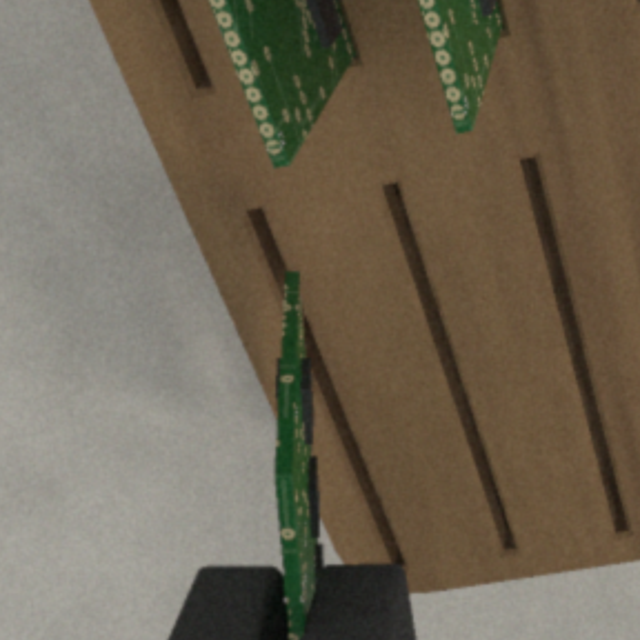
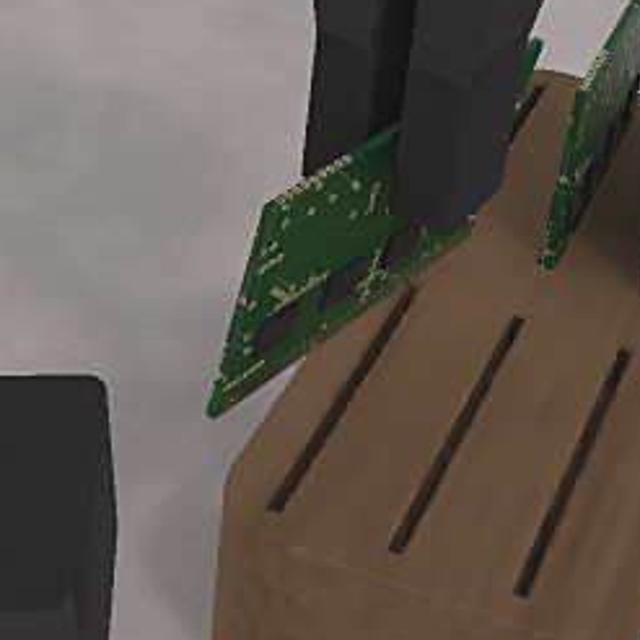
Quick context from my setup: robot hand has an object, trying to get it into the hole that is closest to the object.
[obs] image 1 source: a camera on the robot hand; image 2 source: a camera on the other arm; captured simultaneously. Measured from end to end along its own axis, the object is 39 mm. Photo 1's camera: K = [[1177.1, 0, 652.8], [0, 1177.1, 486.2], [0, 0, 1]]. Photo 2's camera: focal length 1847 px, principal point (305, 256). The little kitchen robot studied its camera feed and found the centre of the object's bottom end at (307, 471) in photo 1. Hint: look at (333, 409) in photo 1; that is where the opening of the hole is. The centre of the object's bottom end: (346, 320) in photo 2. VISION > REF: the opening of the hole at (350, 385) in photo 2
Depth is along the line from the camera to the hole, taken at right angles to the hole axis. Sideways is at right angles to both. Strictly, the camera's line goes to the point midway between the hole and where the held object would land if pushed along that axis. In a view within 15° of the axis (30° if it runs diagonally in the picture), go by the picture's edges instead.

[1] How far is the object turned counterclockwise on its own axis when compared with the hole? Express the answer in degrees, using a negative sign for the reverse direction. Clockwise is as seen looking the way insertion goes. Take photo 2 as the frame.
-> -17
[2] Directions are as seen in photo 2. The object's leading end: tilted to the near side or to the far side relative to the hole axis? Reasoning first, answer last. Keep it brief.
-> If it were straight, the object would be seen about 54° from end-on
It's seen about 47° from end-on
Its tail end leans 54 - 47 = 7° to the near side, so its leading end points to the far side
Answer: Far side
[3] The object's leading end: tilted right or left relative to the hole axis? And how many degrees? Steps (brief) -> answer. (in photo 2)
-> Leading end at (346, 320)
20 mm back along its center line: (380, 219)
If it were straight, that would be at (361, 204)
The difference has a component of 20.7 px right
At about 7.28 px/mm, that's 20.7 / 7.28 = 2.8 mm
Its tail end leans asin(2.8 / 20) = 8° that way, so its leading end points left
Answer: Left, 8 degrees
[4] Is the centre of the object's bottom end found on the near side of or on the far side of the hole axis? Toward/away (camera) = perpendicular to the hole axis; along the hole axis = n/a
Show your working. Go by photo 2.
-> Photo 2: leading end at (346, 320), hole at (350, 385)
Photo 1: leading end at (307, 471), hole at (333, 409)
Let g be the gap along the axis, d the offset away from photo 2's camera, and s the offset to the right in photo 2
s ≈ -1.9 mm
In photo 2 it looks 9.1 mm out along the axis: 0.78 g + 0.62 d = 9.1
In photo 1 it looks 8.8 mm out along the axis: 0.58 g - 0.51 d - 0.63 s = 8.8
Solving: g = 12.4 mm, d = -0.9 mm
Answer: Near side
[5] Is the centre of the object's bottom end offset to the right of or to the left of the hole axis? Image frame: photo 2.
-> Left
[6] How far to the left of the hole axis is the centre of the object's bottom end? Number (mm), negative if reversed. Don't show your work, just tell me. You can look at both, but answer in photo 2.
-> +1.9
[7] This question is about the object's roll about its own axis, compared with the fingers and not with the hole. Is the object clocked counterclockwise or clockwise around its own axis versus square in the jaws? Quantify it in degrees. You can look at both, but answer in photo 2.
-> Clockwise, 7 degrees
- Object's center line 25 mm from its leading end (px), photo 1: (304, 604)
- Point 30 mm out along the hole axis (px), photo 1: (284, 547)
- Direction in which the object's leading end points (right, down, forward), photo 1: [-0.21, -0.63, 0.75]
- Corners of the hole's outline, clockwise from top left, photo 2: (408, 282), (420, 285), (281, 507), (267, 502)
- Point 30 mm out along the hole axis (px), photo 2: (373, 217)
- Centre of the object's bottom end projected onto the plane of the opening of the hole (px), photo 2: (337, 387)
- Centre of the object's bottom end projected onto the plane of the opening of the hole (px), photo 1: (326, 419)
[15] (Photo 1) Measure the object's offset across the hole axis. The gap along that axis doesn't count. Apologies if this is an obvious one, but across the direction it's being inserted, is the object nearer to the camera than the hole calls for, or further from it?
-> further
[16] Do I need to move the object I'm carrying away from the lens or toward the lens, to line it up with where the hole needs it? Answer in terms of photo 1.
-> I need to move it toward the lens.
